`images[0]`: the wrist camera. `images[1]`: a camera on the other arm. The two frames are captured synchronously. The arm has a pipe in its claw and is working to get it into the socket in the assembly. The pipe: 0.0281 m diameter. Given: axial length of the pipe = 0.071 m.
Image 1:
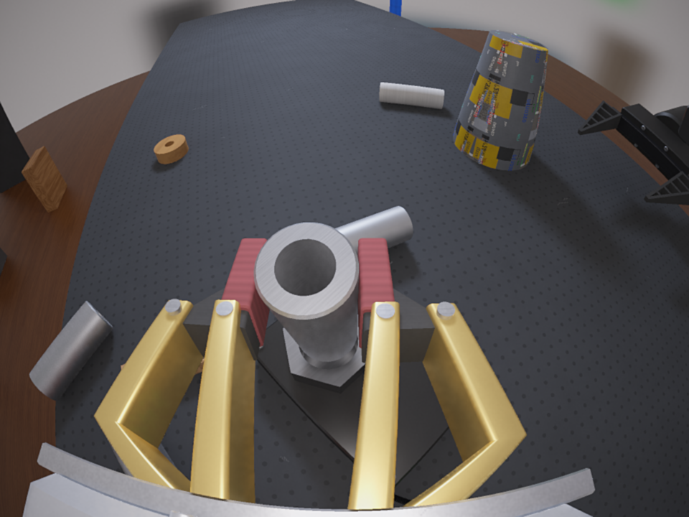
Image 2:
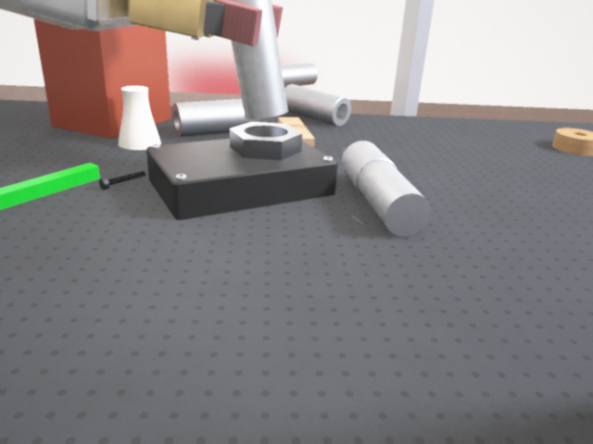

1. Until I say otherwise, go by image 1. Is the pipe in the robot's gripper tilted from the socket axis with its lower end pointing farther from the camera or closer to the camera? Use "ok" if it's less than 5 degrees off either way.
Farther

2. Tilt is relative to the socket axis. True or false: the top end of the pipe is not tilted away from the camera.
True

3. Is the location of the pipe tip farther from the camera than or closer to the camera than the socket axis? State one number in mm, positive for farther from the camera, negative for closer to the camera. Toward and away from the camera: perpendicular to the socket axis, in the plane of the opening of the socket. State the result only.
0

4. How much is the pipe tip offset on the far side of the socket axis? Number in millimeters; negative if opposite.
0

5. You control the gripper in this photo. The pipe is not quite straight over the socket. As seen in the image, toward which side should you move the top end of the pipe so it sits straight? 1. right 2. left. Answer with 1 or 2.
1

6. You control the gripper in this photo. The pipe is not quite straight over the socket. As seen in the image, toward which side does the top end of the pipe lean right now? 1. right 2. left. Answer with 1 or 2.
2

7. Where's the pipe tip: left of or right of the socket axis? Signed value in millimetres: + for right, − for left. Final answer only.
0
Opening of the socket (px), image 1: (328, 341)
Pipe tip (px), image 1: (326, 331)
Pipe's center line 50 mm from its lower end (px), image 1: (314, 294)
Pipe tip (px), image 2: (266, 114)
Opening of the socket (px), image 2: (266, 131)
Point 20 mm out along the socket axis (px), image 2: (266, 100)
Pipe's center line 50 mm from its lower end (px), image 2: (252, 32)
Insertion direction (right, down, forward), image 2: [-0.05, 0.90, 0.44]
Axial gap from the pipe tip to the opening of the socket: 11 mm
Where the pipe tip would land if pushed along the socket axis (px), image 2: (266, 131)
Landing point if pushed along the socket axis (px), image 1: (328, 341)
